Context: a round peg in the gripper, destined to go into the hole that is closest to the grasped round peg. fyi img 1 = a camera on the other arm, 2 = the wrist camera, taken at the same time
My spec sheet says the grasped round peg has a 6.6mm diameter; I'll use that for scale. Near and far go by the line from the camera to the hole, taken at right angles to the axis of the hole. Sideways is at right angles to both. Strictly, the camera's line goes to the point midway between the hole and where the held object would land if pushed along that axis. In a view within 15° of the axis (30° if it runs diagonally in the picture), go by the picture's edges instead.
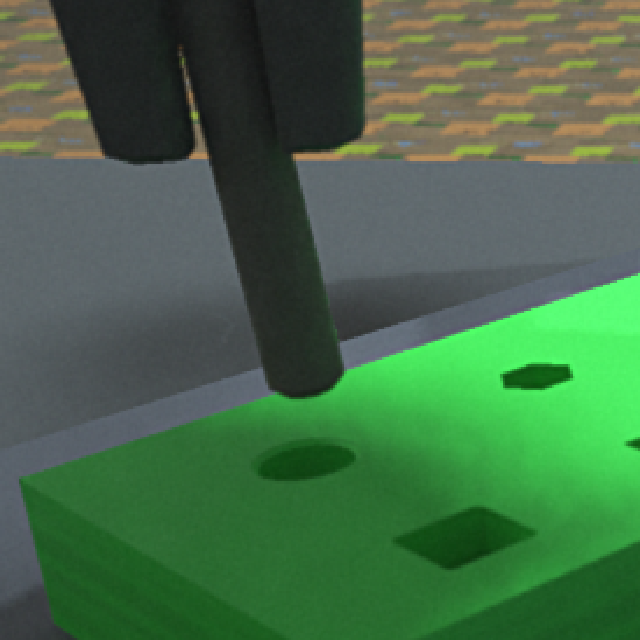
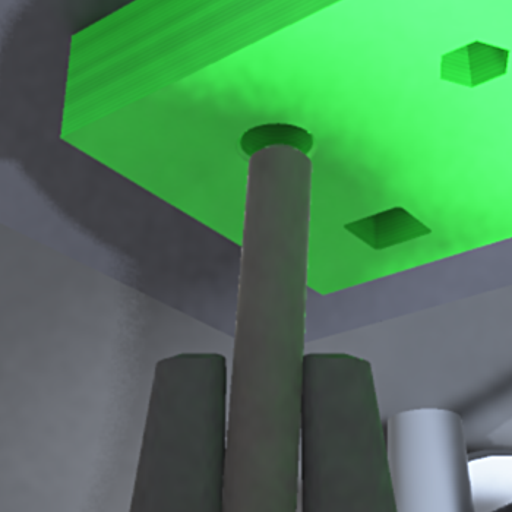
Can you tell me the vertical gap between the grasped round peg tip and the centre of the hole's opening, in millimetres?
4
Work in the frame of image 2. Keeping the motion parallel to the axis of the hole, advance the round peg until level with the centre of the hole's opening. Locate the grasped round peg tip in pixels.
(280, 120)
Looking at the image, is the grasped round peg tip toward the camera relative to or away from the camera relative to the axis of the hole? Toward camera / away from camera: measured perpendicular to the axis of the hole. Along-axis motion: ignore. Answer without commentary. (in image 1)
Away
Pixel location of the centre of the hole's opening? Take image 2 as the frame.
(276, 146)
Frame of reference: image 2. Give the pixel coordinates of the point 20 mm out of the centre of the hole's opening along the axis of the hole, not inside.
(277, 312)
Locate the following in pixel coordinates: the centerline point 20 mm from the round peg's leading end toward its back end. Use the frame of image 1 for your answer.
(255, 172)
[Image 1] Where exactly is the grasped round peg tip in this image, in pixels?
(309, 389)
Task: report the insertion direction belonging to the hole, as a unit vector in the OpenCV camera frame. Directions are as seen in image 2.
[0.00, -0.89, 0.46]
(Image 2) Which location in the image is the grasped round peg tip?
(280, 156)
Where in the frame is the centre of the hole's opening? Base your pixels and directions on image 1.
(306, 458)
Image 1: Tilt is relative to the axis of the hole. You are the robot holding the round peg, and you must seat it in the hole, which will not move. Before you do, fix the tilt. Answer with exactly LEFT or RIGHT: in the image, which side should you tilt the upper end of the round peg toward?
RIGHT
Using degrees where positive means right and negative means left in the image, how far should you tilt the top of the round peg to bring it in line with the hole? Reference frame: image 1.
3°
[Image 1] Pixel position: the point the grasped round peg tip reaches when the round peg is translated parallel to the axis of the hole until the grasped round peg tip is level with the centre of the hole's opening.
(317, 435)
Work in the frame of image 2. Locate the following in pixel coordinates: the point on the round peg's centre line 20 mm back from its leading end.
(269, 333)
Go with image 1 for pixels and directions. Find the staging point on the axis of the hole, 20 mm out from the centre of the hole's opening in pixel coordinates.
(266, 240)
